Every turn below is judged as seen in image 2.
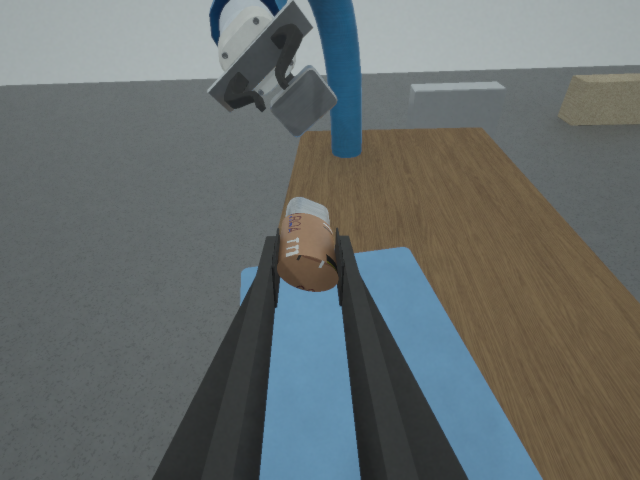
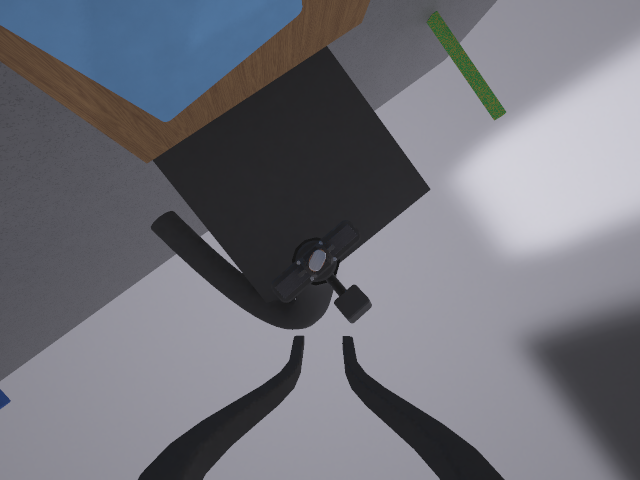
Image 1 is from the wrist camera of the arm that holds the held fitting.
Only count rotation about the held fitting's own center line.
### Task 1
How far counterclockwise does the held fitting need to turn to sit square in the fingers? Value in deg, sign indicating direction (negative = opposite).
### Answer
-24
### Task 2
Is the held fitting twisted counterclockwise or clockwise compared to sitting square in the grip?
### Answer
Counterclockwise
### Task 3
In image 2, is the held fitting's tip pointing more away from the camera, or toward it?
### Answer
Toward
